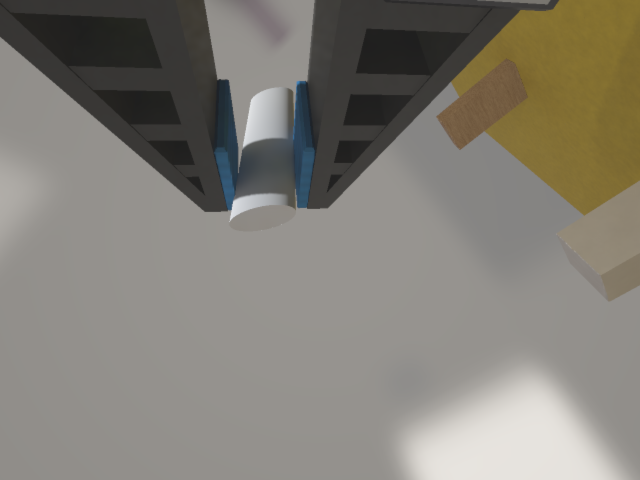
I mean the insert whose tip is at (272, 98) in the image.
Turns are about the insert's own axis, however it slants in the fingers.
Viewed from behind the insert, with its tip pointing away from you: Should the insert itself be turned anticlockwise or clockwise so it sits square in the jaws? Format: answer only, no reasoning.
clockwise
